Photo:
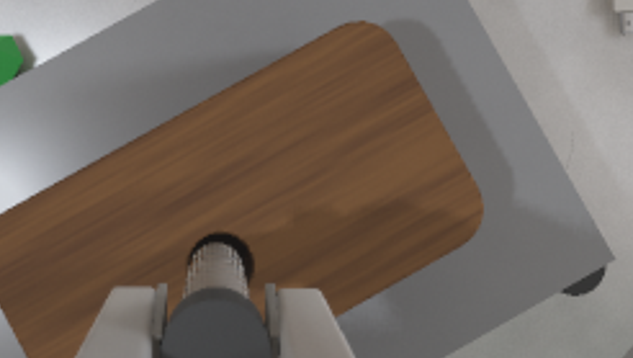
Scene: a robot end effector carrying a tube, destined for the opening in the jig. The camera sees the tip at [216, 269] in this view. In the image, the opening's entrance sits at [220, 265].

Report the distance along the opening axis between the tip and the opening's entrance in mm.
Hard to tell from nearly end-on: roughly 0 to 20 mm. A look from the side would help.
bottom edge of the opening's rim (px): [220, 298]
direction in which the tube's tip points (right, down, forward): [-0.02, 0.08, 1.00]
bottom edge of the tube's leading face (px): [216, 293]
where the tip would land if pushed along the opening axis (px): [216, 268]
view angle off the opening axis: 5°
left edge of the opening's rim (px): [188, 265]
